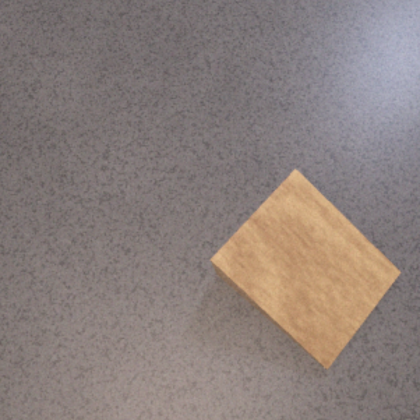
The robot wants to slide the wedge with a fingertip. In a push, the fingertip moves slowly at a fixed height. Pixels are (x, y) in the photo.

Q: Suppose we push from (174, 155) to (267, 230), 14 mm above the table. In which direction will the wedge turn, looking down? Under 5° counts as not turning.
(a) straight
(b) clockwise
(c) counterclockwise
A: a
